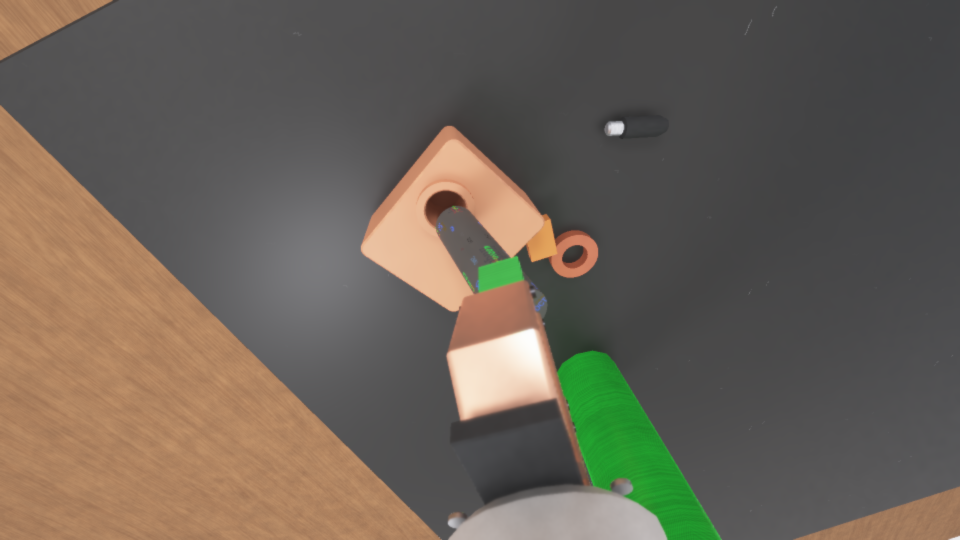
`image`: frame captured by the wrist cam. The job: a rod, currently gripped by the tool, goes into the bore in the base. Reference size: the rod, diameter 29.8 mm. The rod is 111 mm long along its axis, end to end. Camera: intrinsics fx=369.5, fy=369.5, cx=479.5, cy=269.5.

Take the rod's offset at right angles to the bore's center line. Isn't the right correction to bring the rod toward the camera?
Yes

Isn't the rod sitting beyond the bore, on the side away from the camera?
Yes

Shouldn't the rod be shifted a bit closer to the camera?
Yes

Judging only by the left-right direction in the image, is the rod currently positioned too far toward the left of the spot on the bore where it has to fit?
No

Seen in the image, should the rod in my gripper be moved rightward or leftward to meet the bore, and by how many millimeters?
Leftward, 5.2 mm

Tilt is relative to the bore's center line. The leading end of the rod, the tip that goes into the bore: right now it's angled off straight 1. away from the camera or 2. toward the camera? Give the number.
2

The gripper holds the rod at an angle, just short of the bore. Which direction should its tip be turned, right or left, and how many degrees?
Right, 13 degrees

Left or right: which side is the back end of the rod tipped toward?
Right
